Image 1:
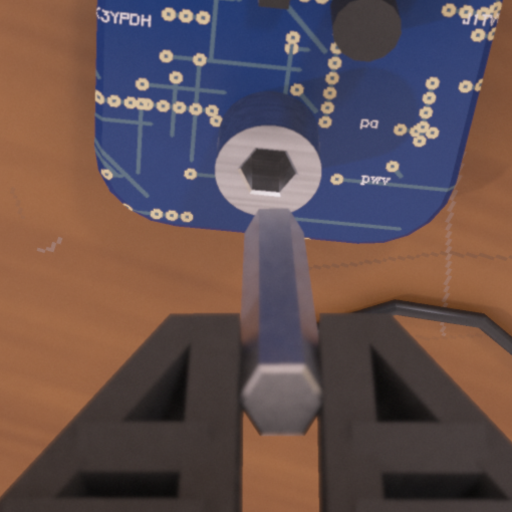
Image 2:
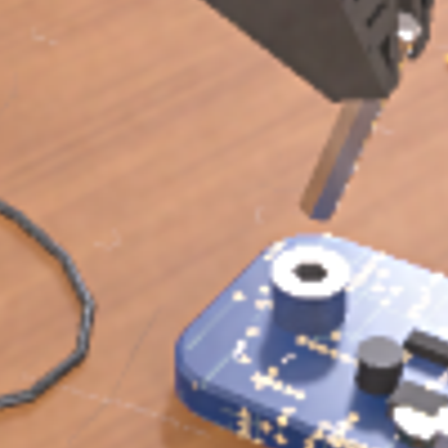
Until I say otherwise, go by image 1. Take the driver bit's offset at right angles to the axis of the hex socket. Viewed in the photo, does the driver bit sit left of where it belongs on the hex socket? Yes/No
No
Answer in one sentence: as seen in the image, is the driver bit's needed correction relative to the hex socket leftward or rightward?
Its needed correction is leftward.
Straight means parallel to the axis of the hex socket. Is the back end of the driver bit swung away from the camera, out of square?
No
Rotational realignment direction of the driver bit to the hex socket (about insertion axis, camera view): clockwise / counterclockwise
clockwise
